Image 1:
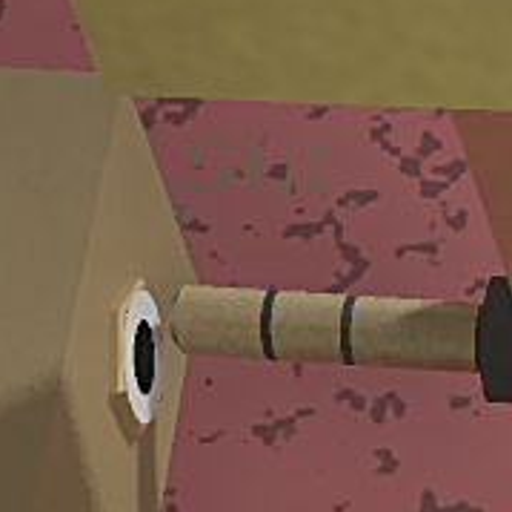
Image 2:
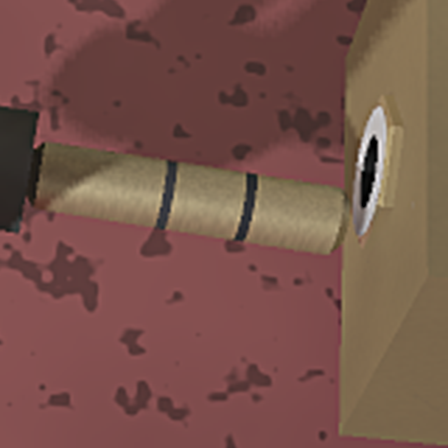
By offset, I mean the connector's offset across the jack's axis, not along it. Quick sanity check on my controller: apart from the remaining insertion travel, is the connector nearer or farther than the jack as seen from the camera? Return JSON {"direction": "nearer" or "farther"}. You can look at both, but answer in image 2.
{"direction": "nearer"}
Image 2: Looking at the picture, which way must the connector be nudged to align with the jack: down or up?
Up
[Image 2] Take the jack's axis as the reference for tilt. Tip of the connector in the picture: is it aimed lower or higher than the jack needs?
lower
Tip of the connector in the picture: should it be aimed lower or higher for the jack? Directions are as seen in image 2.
higher
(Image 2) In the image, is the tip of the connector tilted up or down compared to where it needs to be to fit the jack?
down
